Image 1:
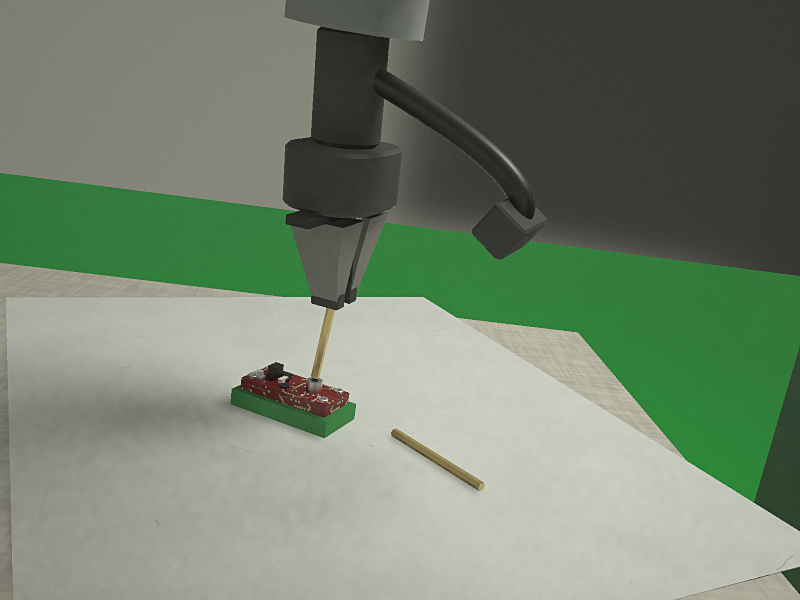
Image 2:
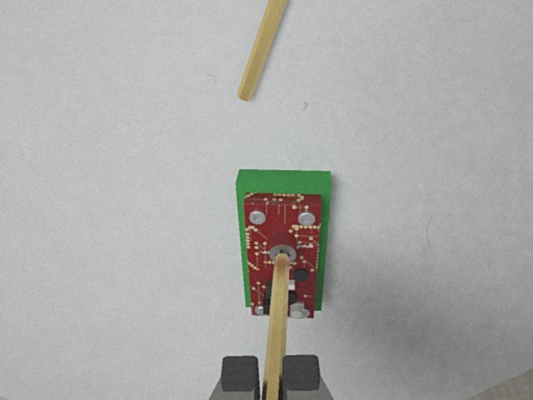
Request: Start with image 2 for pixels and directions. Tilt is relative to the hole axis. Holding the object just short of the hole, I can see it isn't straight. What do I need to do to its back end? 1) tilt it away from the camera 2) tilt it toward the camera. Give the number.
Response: 1
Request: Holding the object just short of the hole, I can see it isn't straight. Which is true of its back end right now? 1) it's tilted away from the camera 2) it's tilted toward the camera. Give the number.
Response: 2
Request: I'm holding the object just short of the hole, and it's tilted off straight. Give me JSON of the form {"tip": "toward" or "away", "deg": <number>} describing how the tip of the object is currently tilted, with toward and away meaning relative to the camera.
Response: {"tip": "away", "deg": 7.0}
